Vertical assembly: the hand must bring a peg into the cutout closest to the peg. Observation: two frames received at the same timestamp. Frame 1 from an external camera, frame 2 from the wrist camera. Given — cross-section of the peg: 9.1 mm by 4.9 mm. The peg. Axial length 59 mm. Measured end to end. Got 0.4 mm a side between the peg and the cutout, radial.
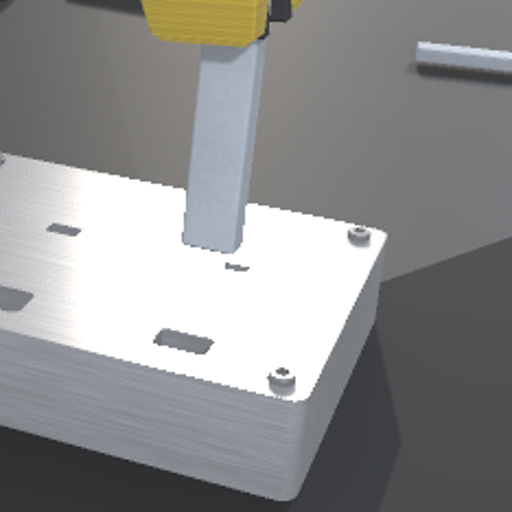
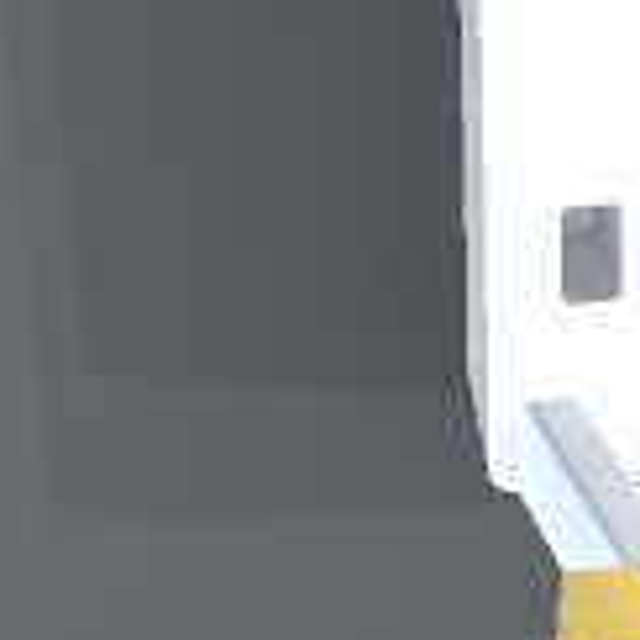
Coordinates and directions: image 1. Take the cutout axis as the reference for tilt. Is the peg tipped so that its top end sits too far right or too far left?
right
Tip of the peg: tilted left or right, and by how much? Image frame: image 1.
Left by 2°
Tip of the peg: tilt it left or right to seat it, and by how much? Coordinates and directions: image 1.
Right by 2°
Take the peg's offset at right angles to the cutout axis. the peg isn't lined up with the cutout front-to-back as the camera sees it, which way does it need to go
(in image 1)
back, away from the camera
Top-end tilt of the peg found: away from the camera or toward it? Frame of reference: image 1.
The top end is tilted 9° away from the camera.
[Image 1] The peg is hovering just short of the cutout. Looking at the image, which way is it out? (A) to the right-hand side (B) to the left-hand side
A
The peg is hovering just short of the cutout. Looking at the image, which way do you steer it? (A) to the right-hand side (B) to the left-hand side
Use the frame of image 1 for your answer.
B
